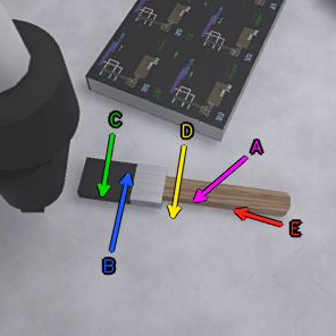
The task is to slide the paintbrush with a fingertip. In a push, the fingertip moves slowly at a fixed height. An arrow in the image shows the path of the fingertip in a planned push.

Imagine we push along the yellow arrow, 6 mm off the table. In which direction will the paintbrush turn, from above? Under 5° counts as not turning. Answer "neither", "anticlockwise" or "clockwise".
clockwise
